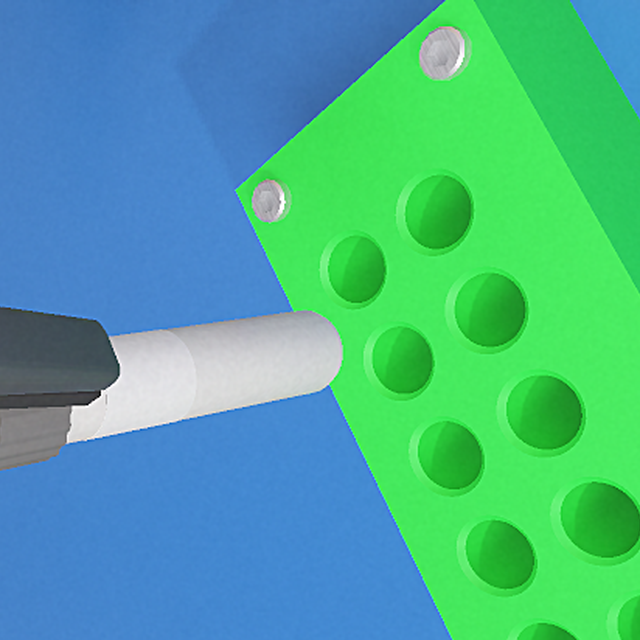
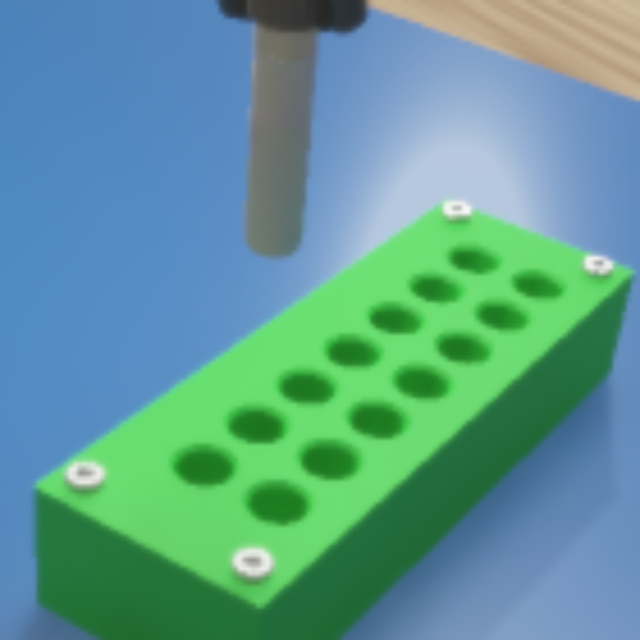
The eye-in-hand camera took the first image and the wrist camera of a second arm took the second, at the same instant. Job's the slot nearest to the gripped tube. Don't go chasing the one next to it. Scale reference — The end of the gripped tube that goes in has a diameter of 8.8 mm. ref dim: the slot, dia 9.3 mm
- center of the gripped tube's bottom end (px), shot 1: (312, 350)
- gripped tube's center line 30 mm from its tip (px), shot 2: (285, 58)
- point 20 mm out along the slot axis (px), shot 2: (265, 320)
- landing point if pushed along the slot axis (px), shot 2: (258, 424)
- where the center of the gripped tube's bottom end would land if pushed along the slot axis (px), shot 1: (484, 312)
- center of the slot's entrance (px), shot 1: (485, 310)
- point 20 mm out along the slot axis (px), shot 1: (389, 332)
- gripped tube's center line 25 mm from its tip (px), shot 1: (133, 381)
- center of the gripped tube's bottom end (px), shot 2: (272, 243)
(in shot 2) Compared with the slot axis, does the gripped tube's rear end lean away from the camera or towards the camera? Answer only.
towards
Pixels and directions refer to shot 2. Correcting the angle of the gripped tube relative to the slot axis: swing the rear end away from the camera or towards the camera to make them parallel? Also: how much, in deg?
away, 2°
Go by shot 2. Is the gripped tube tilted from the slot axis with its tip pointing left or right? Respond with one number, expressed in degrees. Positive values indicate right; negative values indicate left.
1
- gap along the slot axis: 34 mm
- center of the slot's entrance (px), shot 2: (257, 423)
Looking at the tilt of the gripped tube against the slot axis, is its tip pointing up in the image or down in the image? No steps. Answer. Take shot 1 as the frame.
down
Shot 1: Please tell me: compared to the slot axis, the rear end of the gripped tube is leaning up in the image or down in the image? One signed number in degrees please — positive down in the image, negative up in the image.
-2
